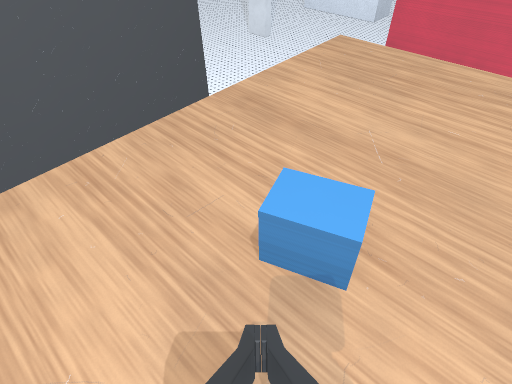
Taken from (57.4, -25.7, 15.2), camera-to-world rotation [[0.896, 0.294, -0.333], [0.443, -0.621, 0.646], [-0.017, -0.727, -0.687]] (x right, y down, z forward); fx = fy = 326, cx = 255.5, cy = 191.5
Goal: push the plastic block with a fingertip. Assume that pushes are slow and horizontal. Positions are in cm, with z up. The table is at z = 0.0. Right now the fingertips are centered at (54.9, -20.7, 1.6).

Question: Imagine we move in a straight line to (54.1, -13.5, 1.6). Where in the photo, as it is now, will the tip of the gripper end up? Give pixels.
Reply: (302, 216)

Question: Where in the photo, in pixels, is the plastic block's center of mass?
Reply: (314, 227)

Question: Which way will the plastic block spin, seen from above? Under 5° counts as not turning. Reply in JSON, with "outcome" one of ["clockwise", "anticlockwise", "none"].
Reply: {"outcome": "clockwise"}

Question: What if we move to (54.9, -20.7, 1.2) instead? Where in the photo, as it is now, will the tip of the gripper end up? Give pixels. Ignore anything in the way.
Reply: (260, 342)
